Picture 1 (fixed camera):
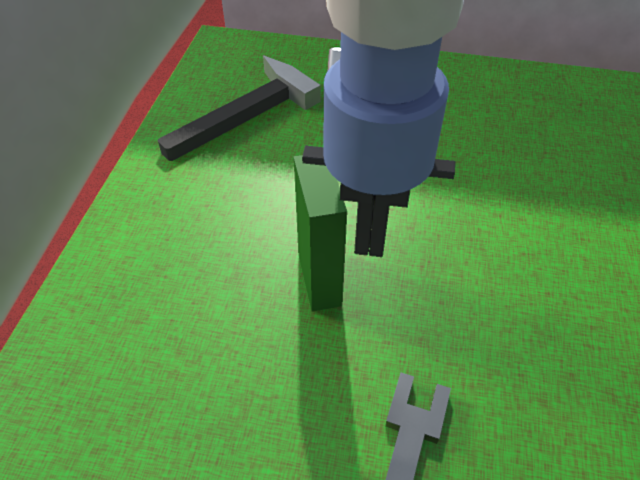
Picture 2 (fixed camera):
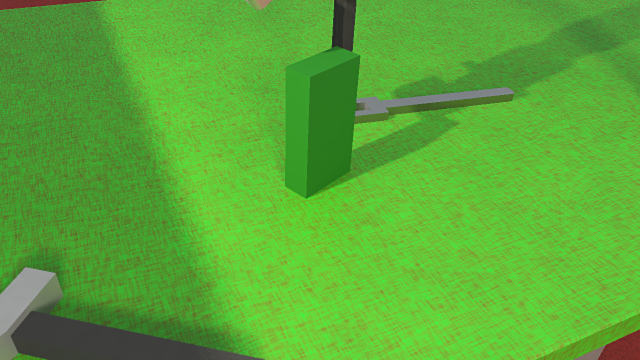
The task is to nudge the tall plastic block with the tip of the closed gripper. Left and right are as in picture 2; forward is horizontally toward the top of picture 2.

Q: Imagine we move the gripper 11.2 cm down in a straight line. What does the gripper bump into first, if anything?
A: The tall plastic block
